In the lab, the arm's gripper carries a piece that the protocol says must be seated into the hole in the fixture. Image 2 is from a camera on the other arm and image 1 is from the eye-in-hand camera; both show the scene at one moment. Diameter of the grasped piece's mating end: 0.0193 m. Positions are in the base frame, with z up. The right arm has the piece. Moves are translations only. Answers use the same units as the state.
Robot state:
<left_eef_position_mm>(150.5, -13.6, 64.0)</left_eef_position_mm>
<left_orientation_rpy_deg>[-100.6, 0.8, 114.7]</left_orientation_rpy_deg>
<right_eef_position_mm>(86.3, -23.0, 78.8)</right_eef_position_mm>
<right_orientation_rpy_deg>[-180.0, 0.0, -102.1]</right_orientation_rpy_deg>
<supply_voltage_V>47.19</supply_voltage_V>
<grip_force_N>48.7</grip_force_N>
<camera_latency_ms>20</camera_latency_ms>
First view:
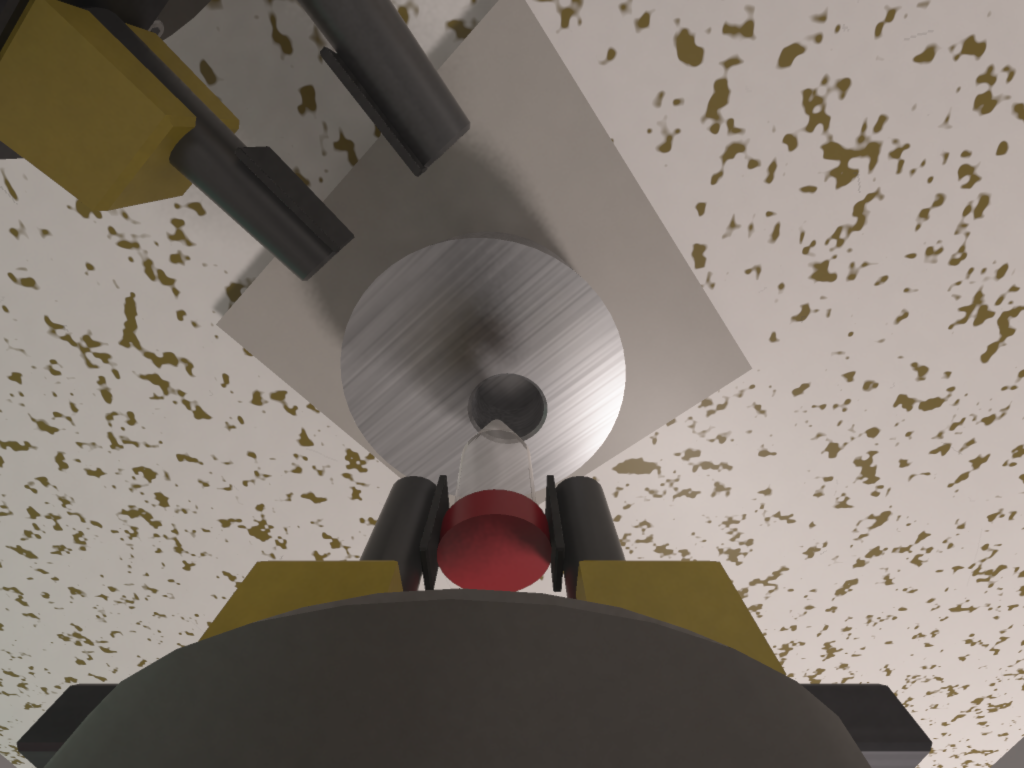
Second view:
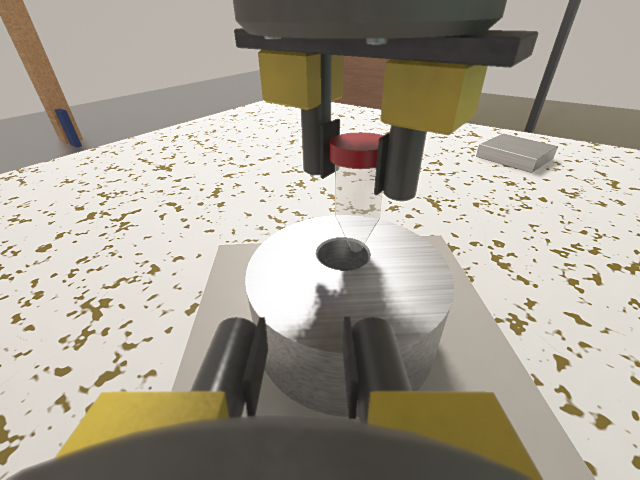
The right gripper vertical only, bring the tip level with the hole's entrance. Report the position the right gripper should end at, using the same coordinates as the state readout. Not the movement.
(86.3, -23.0, 78.6)
